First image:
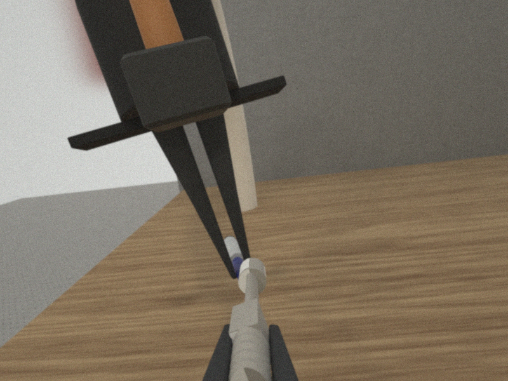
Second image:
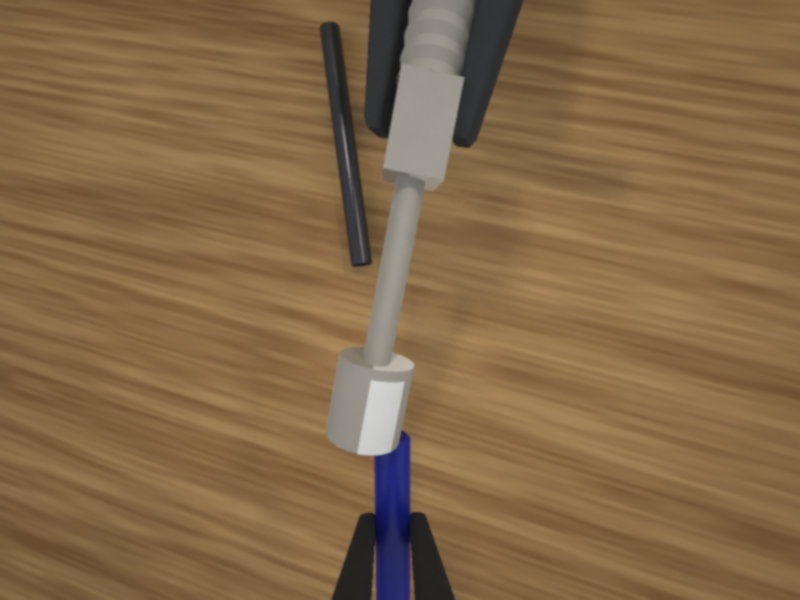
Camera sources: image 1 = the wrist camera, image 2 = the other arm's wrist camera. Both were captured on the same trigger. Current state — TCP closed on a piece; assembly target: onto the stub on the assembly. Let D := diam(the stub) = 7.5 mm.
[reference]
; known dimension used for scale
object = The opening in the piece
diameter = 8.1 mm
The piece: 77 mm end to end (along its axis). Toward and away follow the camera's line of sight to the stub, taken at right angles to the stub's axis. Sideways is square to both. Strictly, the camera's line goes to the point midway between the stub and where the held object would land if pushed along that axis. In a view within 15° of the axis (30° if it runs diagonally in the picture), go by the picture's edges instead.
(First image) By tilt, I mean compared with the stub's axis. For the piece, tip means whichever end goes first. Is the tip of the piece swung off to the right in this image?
Yes.
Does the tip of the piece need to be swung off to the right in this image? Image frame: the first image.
No.
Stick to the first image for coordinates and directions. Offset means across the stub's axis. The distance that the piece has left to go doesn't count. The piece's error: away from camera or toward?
Toward the camera.
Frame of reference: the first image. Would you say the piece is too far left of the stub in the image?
No
